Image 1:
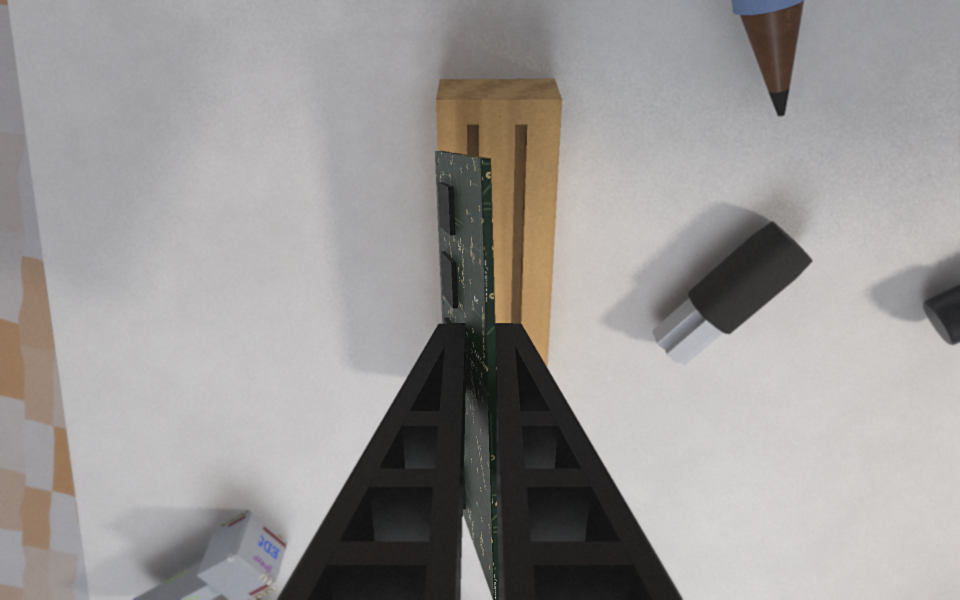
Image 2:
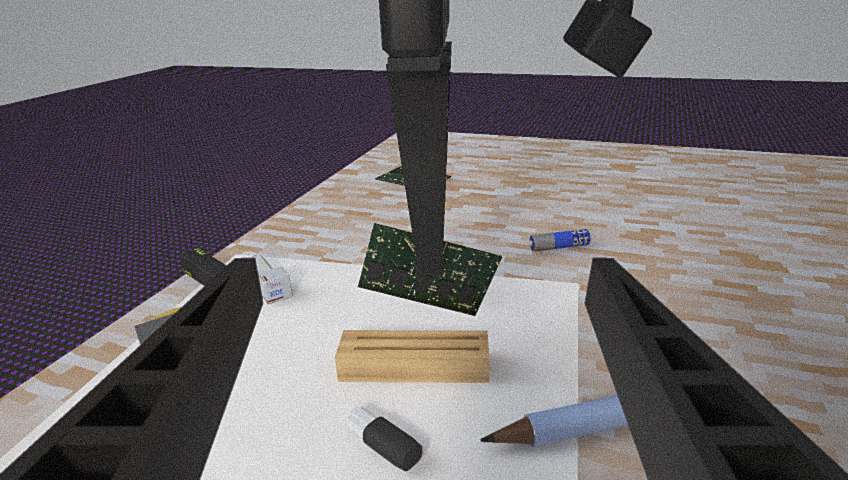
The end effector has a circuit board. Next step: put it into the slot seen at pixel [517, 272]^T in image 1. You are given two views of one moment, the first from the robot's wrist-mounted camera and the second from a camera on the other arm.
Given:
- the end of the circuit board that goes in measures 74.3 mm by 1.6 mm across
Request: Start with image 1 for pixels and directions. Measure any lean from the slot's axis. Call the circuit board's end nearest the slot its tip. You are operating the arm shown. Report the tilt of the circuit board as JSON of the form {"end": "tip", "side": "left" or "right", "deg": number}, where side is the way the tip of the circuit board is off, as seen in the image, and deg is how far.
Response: {"end": "tip", "side": "left", "deg": 11}
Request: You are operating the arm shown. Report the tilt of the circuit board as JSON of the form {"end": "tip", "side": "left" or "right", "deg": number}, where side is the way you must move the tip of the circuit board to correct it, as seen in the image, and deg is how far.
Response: {"end": "tip", "side": "right", "deg": 11}
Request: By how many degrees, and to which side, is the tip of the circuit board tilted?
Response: 11° to the left
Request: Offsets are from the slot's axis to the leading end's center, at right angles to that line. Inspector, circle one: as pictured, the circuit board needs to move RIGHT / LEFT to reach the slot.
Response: Right
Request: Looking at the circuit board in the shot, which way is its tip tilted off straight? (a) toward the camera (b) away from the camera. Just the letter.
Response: b
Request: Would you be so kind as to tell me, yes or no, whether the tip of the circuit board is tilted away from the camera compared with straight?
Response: Yes
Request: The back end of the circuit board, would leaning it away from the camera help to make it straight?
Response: Yes
